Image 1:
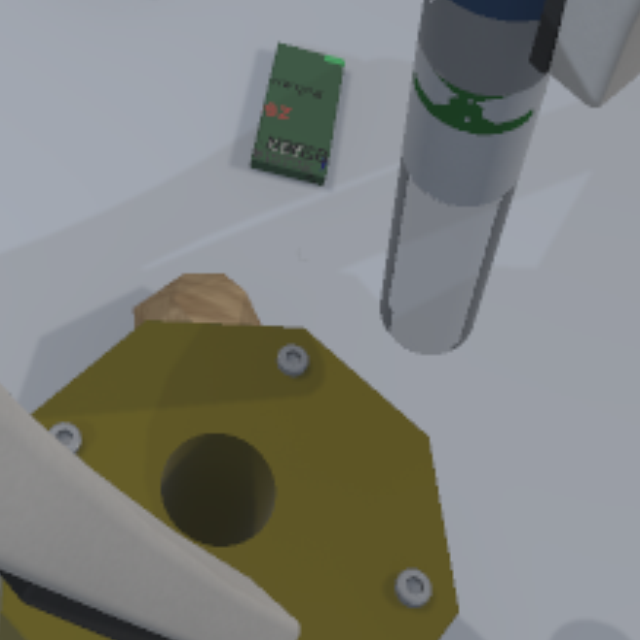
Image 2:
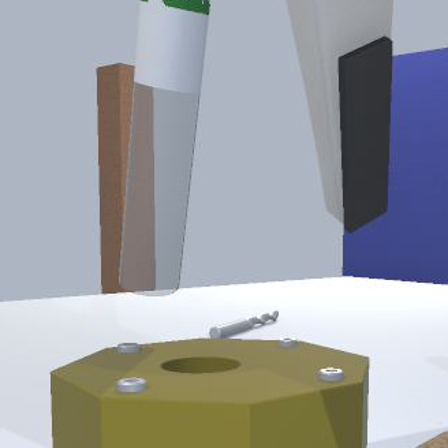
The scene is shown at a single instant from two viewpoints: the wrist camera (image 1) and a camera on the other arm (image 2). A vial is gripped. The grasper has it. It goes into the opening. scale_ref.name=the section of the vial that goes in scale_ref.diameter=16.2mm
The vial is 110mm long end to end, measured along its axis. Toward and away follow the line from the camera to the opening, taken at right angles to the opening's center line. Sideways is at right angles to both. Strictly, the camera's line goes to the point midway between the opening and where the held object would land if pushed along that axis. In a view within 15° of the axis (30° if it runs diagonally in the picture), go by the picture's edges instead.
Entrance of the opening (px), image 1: (218, 487)
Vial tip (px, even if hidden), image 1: (427, 311)
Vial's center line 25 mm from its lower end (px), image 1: (441, 247)
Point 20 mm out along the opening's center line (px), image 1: (241, 423)
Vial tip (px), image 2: (149, 286)
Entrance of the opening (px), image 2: (201, 364)
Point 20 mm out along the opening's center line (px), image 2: (200, 278)
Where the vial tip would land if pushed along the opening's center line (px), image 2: (149, 337)
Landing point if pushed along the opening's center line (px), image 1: (404, 356)

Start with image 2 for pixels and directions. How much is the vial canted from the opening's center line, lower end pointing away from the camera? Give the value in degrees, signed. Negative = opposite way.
15

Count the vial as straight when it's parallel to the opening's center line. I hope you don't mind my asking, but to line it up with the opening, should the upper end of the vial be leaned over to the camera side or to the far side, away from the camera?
Far side

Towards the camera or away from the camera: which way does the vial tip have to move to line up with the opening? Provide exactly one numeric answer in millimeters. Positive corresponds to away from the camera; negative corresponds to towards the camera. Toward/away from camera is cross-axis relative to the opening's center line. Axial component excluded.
-40.4

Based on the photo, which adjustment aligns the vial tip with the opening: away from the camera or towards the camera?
Towards
